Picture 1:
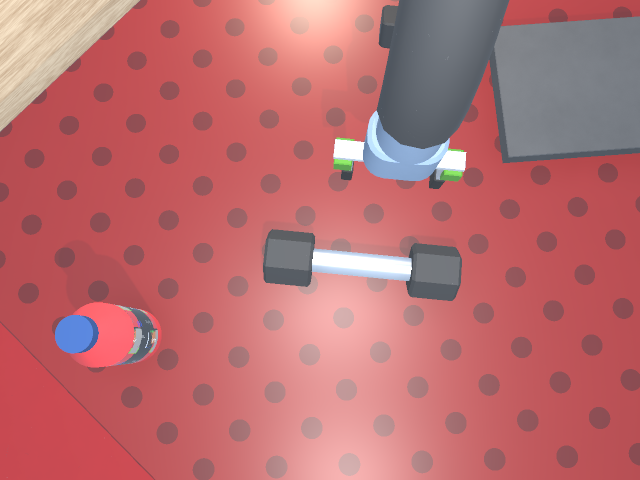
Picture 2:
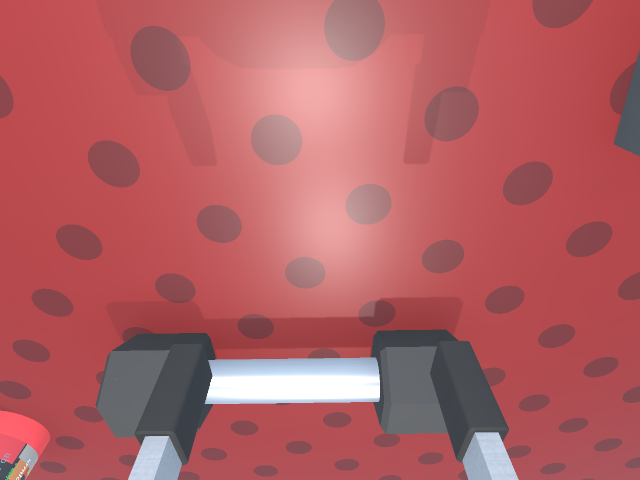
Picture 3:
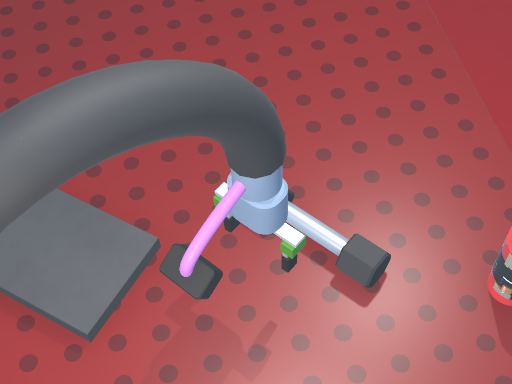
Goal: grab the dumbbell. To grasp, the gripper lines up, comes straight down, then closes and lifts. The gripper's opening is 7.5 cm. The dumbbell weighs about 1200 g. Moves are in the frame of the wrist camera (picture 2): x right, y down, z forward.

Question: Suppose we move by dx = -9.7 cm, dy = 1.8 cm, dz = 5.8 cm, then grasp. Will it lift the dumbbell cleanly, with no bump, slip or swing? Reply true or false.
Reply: false

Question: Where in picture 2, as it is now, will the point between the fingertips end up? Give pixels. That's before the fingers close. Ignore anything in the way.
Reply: [127, 355]

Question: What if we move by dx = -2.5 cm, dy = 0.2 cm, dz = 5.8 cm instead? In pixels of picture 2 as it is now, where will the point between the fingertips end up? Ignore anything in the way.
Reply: [270, 324]

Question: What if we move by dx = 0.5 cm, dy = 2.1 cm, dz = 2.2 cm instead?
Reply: [332, 392]

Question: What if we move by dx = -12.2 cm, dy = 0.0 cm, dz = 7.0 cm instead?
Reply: [91, 314]

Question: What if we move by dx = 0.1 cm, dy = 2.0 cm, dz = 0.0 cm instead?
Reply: [323, 419]

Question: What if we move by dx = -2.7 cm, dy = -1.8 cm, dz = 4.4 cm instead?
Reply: [262, 287]

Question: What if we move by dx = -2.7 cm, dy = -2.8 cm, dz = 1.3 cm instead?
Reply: [247, 271]

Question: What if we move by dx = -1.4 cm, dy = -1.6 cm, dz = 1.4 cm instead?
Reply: [283, 304]

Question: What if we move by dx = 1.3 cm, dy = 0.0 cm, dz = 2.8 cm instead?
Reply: [352, 337]
